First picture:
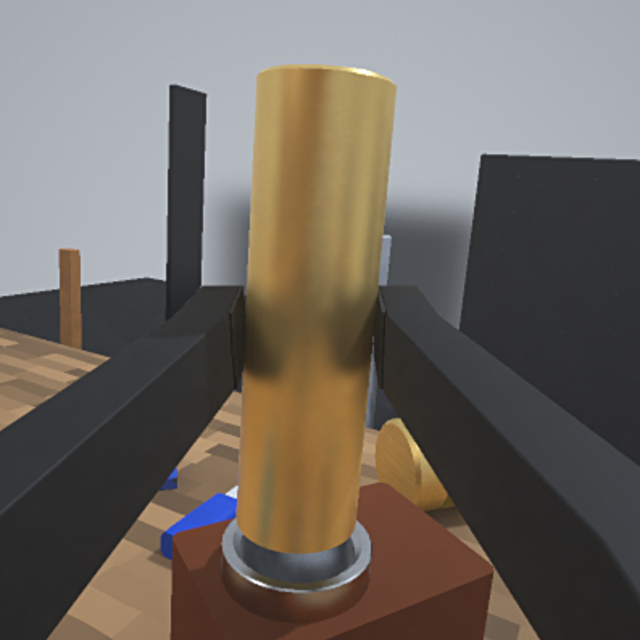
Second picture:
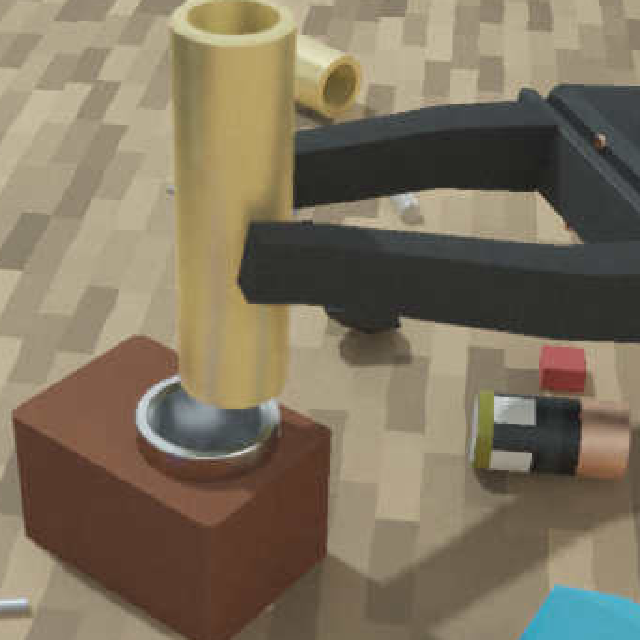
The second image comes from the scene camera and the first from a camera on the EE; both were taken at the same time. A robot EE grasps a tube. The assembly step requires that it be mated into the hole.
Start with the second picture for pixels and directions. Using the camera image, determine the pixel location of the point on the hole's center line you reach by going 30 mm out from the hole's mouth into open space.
(206, 326)
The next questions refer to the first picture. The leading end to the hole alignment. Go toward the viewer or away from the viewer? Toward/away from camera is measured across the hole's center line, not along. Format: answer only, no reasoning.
Away
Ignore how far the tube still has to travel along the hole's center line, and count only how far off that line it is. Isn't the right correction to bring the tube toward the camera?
No
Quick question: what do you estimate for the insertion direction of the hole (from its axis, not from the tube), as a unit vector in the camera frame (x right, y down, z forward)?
[-0.07, 0.98, 0.20]
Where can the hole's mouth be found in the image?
(297, 539)
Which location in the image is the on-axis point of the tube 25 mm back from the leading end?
(302, 427)
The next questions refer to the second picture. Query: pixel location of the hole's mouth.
(207, 412)
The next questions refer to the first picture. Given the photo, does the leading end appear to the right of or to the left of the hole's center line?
Left
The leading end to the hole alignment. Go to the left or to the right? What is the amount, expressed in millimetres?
0.8 mm right
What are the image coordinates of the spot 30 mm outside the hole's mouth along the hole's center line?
(305, 439)
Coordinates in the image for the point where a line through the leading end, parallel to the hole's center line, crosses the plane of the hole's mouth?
(293, 556)
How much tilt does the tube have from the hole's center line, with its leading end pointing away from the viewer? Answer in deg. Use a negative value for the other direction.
0
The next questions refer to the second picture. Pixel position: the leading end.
(233, 375)
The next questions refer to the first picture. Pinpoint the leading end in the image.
(296, 516)
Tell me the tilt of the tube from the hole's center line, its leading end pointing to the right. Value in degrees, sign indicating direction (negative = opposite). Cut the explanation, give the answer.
0
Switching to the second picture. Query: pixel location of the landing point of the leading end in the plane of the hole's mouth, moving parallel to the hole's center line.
(233, 408)
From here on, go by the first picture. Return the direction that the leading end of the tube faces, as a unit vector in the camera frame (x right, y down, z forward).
[-0.07, 0.98, 0.20]
